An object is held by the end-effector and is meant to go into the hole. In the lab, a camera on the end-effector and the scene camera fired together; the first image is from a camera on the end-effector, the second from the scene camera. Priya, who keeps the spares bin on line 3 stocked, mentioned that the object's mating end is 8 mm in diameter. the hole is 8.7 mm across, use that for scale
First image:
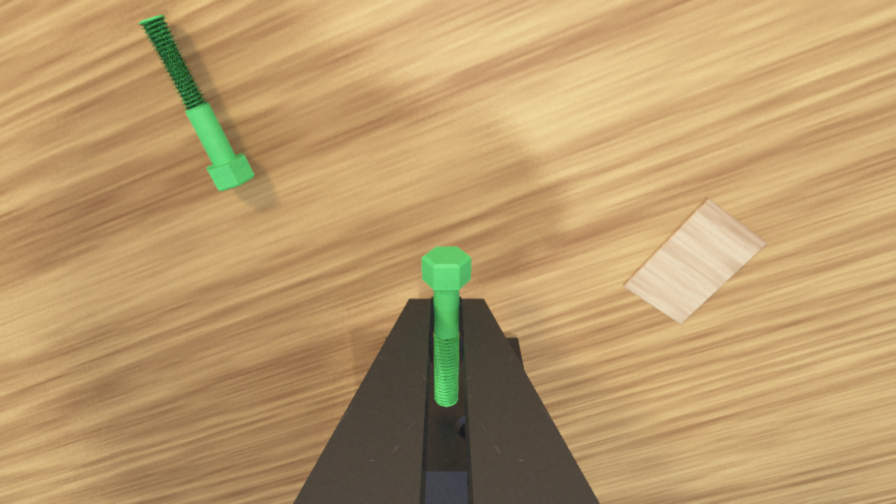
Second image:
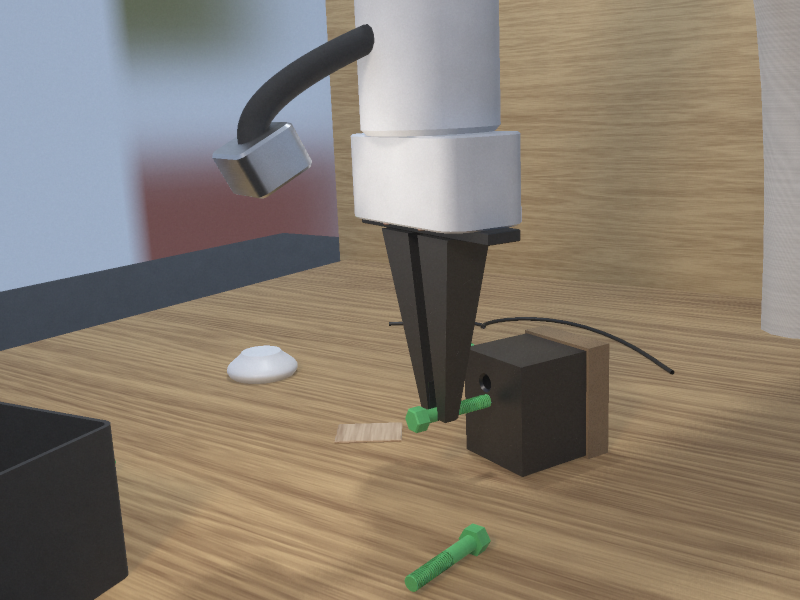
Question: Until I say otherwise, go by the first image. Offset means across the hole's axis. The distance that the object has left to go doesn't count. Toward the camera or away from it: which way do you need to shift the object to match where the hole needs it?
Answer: Toward
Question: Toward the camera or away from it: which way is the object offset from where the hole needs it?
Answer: Away
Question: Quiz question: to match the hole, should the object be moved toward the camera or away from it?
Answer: Toward it
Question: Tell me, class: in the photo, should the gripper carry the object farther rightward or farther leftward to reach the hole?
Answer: It should carry it farther rightward.
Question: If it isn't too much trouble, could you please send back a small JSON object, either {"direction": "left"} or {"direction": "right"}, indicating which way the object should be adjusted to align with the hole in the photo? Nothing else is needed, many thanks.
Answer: {"direction": "right"}
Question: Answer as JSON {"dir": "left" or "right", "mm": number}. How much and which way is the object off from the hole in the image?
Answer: {"dir": "left", "mm": 9}
